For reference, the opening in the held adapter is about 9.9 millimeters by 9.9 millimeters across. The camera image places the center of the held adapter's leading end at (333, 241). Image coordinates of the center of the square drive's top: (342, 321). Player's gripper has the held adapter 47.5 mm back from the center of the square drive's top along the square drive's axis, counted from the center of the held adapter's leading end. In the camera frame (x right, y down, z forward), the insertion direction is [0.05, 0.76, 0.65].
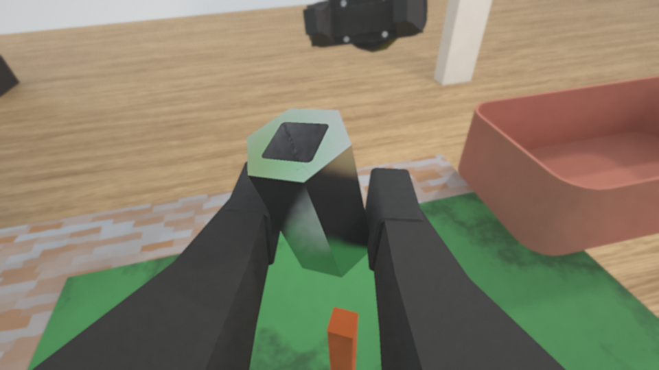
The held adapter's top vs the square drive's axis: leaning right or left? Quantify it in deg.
left, 10°
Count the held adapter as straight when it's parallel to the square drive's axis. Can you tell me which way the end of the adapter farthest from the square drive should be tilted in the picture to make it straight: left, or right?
Right
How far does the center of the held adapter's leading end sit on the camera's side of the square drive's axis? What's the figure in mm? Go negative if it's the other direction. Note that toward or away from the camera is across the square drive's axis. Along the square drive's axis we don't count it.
2
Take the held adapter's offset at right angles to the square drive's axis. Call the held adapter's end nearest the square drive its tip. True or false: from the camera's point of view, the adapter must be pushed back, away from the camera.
True
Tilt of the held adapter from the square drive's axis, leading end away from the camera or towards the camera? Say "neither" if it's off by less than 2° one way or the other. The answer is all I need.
away
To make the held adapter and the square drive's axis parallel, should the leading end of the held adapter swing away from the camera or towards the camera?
towards
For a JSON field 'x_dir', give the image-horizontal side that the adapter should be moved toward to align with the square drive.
right
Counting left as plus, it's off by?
2 mm
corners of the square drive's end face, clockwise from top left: (333, 306), (358, 313), (352, 338), (326, 331)
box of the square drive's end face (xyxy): [326, 306, 358, 338]
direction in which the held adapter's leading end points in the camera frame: [0.22, 0.64, 0.74]
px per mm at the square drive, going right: 2.8
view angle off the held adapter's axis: 33°
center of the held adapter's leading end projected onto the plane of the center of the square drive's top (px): (336, 326)
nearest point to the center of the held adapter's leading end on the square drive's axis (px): (342, 236)
